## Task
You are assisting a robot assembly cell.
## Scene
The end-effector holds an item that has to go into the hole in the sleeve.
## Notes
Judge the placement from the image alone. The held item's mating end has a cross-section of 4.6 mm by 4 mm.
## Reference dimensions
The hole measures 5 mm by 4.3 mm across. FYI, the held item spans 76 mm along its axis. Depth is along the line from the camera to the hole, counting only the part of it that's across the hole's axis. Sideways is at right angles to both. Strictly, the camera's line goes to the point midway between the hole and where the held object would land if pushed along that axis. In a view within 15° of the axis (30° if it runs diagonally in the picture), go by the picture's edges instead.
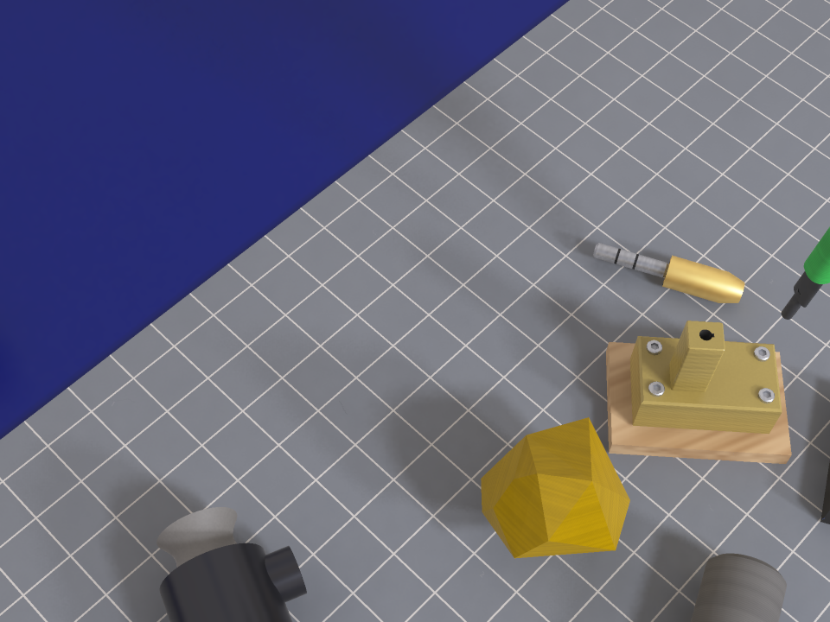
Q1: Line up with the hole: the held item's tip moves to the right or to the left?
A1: Left
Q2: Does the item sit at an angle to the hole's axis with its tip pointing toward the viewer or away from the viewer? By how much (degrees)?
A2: 3.1° toward
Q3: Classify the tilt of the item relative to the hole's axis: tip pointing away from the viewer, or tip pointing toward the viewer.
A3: Toward
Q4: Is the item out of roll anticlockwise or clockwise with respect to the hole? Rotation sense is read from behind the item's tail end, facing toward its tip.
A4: Anticlockwise
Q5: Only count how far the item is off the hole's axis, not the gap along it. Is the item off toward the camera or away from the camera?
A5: away from the camera
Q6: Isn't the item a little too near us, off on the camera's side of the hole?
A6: No
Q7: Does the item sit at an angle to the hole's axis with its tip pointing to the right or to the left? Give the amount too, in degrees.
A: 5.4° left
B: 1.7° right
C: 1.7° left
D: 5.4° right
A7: A
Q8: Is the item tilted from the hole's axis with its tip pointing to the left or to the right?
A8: Left
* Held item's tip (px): [786, 314]
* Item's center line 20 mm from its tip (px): [810, 282]
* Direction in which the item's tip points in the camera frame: [-0.12, 0.53, 0.84]
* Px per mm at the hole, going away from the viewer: 2.5
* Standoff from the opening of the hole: 6.6 mm
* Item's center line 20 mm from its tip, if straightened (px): [803, 282]
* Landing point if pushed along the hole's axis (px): [781, 325]
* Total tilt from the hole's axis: 6.2°
